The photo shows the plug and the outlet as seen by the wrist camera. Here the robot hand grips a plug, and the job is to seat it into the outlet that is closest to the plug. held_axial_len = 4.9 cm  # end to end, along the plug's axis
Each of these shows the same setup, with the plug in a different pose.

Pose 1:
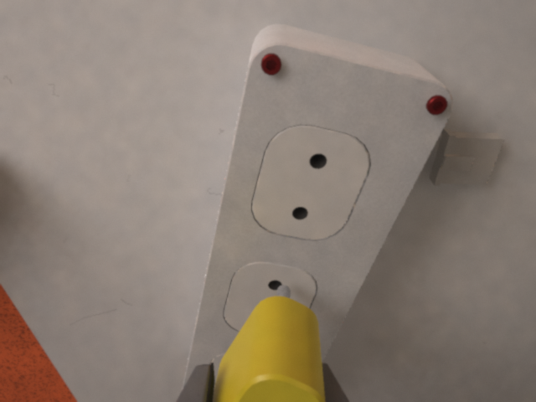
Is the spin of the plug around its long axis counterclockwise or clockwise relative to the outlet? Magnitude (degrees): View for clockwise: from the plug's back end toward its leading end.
clockwise, 14°
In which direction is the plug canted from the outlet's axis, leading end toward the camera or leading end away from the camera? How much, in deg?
away, 12°
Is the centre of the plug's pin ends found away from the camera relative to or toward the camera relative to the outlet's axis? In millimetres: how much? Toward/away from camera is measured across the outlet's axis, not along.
toward, 3.1 mm
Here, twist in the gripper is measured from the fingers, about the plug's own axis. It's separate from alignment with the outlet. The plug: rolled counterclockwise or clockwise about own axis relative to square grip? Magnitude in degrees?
clockwise, 28°
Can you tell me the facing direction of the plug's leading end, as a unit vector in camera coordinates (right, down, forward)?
[0.06, -0.37, 0.93]

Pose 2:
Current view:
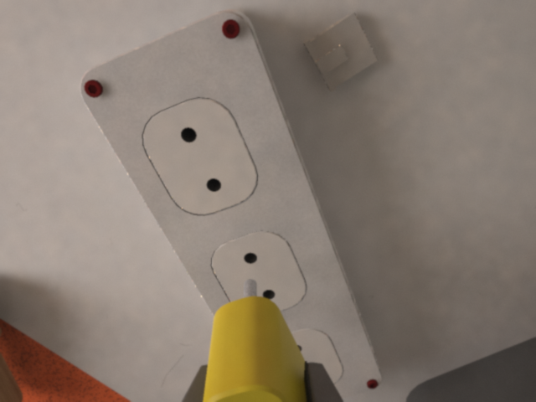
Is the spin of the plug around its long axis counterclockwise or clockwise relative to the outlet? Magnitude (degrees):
0°
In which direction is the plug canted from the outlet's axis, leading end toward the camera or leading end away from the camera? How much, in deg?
0°
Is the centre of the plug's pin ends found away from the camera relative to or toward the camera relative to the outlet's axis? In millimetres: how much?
away, 0.2 mm
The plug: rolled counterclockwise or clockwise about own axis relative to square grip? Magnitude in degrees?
counterclockwise, 21°
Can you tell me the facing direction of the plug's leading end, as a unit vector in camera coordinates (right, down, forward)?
[-0.03, -0.45, 0.89]

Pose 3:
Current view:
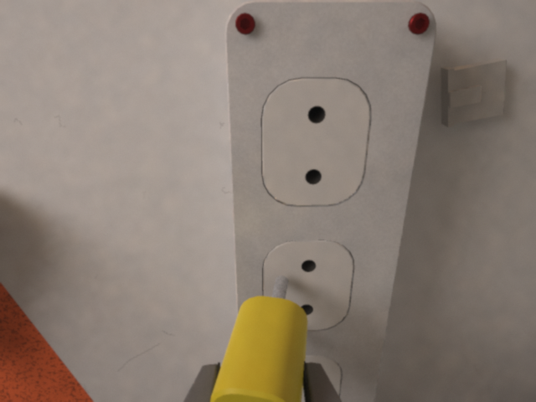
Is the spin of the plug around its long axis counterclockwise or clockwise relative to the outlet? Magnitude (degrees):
0°
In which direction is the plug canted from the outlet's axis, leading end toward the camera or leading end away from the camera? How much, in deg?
toward, 3°
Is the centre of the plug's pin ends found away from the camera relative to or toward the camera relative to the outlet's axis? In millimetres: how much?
away, 2.7 mm
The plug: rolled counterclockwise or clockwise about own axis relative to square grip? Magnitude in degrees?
0°
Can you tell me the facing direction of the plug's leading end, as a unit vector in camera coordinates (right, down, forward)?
[0.17, -0.49, 0.85]

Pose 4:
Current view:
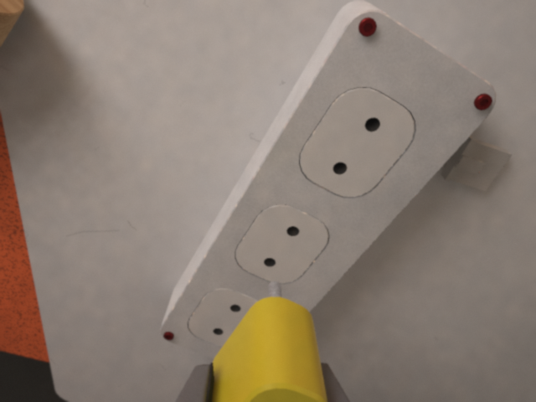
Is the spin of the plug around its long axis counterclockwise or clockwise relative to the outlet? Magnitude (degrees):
clockwise, 2°
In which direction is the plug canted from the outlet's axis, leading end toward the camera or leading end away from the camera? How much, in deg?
away, 7°
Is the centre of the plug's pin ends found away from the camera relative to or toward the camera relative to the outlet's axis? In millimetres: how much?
away, 3.8 mm
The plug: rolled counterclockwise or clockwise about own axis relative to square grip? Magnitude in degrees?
clockwise, 31°
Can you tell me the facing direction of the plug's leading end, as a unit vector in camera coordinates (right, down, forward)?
[-0.02, -0.43, 0.90]

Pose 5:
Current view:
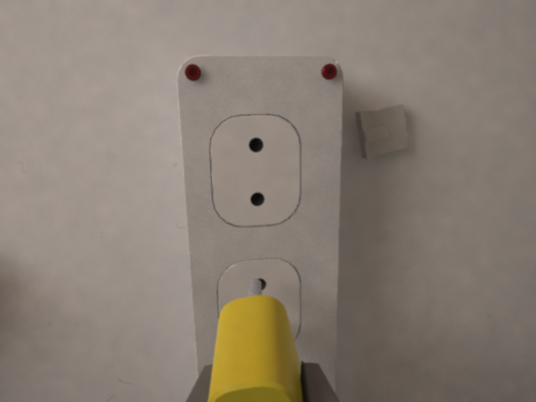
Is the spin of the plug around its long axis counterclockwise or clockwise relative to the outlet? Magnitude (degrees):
counterclockwise, 13°
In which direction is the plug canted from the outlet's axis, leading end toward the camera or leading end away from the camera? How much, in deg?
toward, 10°
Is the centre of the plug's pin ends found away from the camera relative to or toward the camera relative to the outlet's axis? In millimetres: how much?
toward, 5.6 mm
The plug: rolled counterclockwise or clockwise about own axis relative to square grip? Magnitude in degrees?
counterclockwise, 13°
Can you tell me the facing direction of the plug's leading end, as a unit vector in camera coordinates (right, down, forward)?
[-0.02, -0.43, 0.90]

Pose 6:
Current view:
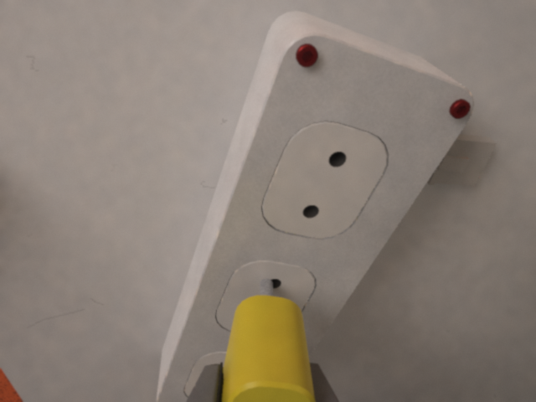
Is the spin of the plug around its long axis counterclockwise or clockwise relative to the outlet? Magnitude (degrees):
counterclockwise, 8°
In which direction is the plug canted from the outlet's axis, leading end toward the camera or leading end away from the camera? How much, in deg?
away, 11°
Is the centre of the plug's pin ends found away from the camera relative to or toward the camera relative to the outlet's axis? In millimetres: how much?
toward, 1.2 mm
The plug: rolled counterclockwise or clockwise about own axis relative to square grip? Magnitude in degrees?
clockwise, 11°
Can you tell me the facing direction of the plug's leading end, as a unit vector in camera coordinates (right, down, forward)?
[-0.02, -0.43, 0.90]
